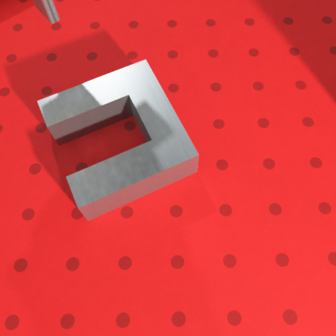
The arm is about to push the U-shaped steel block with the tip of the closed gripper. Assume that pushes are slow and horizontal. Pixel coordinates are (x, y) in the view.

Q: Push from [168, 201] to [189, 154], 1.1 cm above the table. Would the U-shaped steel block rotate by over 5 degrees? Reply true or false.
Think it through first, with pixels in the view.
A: In the view, it goes mostly up.
The center of mass is at [125, 133].
The push's line passes right of the center of mass.
Pushing up, right of the center of mass, turns it counterclockwise.
Answer: true
